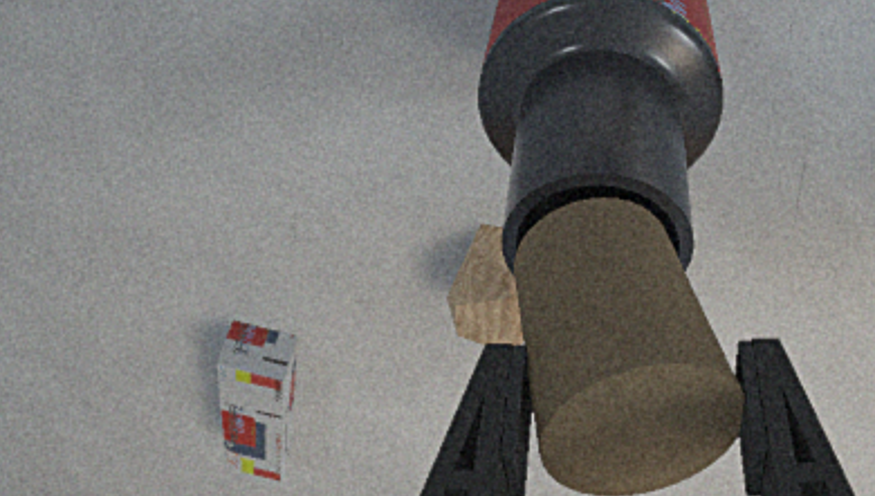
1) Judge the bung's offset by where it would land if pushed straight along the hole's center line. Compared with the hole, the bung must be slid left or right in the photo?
Right

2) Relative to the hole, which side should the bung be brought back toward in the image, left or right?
Right

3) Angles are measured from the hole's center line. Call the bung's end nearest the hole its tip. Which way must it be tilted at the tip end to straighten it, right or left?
right

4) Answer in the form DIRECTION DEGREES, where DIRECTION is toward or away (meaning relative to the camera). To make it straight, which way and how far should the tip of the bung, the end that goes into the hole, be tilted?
toward 4

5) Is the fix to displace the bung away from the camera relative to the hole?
Yes

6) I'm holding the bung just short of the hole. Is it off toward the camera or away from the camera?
It's off toward the camera.
